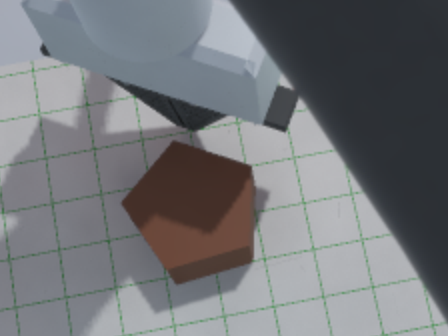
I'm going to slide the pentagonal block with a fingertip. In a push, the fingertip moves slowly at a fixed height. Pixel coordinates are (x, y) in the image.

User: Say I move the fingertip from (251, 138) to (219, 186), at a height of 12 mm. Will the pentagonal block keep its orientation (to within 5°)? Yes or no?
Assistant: Yes
